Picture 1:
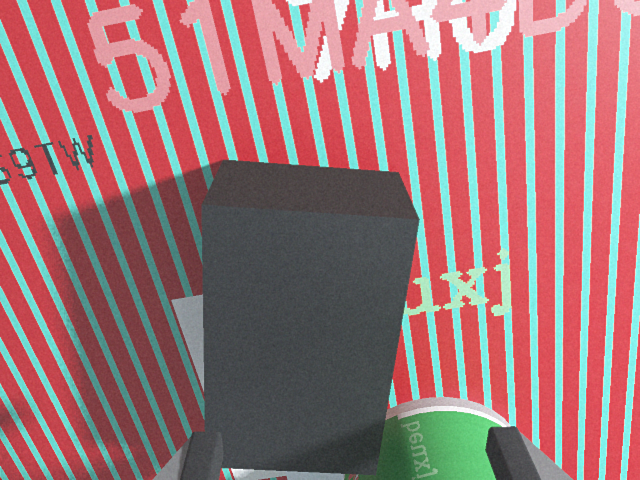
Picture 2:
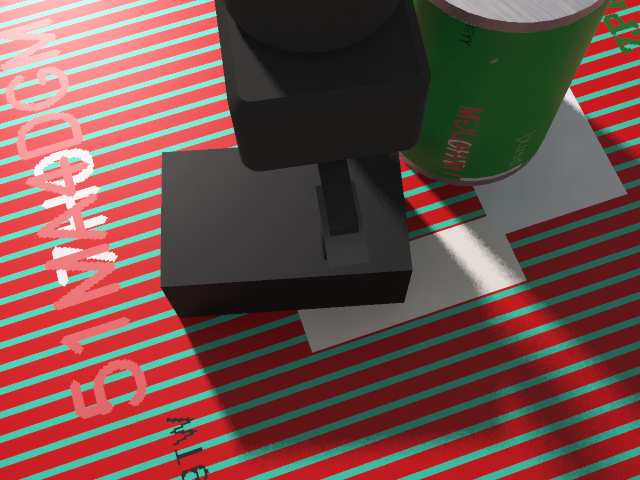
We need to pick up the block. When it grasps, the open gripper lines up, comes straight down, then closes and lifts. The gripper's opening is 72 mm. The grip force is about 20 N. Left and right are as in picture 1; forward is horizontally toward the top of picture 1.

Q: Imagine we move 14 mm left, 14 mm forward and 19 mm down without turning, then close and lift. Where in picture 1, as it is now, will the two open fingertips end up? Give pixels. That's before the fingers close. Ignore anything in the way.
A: (179, 356) and (425, 352)

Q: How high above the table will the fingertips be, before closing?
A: 35 mm

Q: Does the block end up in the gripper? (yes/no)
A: yes
